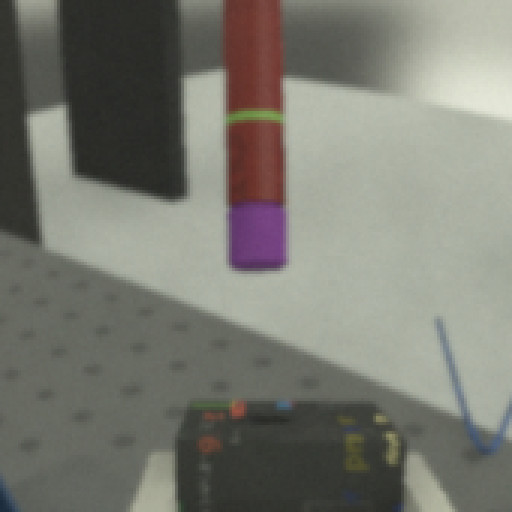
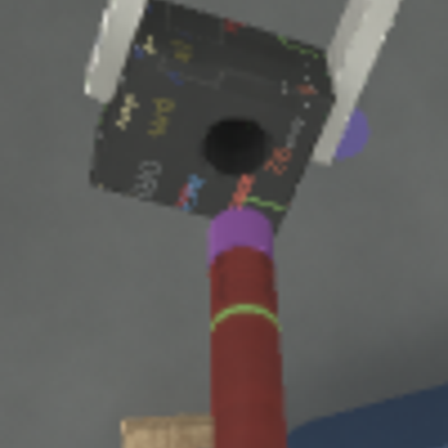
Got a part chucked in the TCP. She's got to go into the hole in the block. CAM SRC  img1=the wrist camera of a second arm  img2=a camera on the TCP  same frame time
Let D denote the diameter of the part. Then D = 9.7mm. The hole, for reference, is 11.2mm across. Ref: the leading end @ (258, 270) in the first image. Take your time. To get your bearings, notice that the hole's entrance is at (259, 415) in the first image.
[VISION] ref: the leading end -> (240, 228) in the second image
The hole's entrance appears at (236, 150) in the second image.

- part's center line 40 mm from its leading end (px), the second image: (248, 414)
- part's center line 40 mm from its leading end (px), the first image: (252, 34)
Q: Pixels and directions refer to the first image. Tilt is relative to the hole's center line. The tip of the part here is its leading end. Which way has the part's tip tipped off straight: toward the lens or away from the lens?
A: Toward the lens, by 6°.
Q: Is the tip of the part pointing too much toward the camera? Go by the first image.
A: Yes
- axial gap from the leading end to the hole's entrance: 23.4 mm
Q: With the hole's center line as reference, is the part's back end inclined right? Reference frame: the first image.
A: no
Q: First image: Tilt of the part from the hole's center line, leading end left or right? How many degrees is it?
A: right, 2°
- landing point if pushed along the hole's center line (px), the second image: (235, 158)
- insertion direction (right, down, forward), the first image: [-0.01, 0.97, 0.24]
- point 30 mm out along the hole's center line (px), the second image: (242, 241)
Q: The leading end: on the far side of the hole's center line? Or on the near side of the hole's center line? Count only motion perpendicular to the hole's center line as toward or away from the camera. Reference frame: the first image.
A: far side
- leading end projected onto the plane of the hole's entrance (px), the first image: (256, 413)
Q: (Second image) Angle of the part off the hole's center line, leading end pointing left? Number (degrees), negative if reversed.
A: -1
